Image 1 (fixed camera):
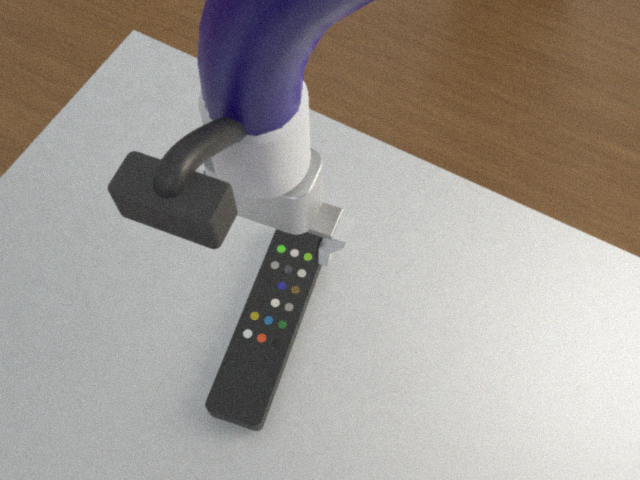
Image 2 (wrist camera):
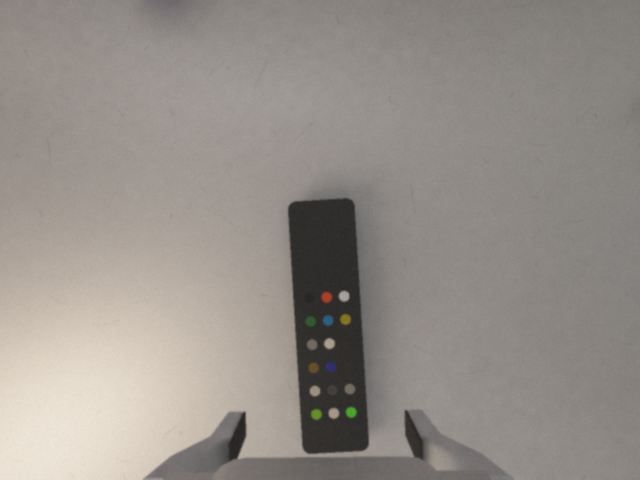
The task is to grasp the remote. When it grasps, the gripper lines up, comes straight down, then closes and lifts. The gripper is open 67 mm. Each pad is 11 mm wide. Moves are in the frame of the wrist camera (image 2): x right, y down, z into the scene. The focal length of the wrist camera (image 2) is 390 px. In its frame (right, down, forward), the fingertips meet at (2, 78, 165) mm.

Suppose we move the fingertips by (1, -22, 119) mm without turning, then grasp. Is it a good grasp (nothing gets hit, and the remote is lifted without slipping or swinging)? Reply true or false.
true

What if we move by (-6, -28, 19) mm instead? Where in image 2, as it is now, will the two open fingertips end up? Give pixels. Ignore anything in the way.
(241, 344) and (382, 343)

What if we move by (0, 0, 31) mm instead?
(257, 394) and (390, 393)
